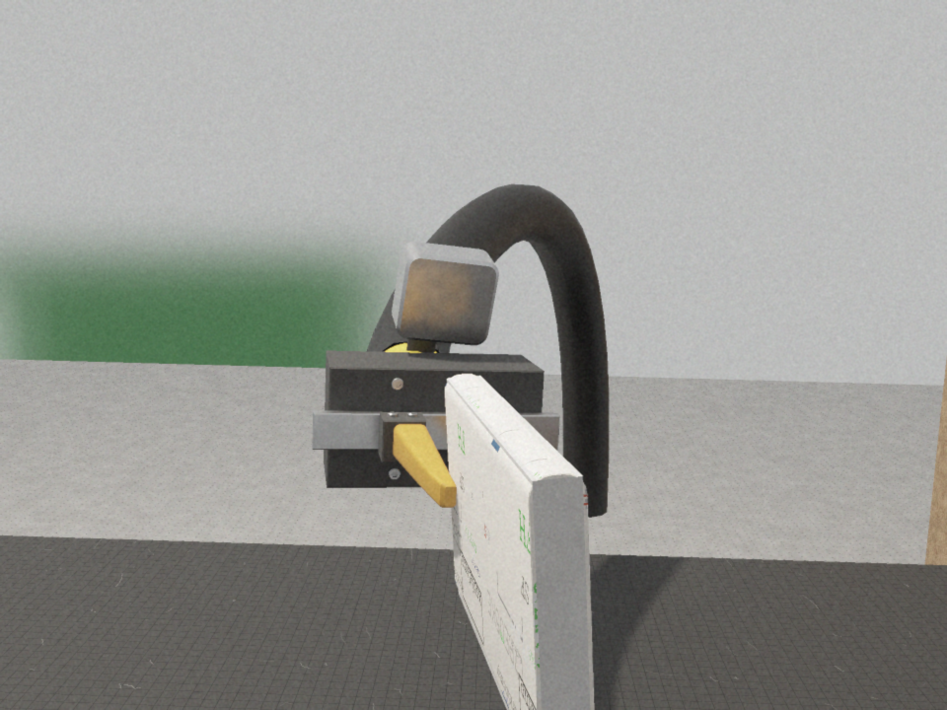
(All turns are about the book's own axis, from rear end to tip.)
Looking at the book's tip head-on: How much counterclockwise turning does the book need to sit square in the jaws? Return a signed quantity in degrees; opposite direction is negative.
-5
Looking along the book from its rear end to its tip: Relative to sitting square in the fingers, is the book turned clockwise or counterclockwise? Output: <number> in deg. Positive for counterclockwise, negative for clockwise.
-5
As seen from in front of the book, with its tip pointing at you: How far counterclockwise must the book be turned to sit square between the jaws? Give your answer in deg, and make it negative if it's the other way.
-5
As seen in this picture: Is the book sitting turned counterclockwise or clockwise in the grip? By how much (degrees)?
counterclockwise, 5 degrees
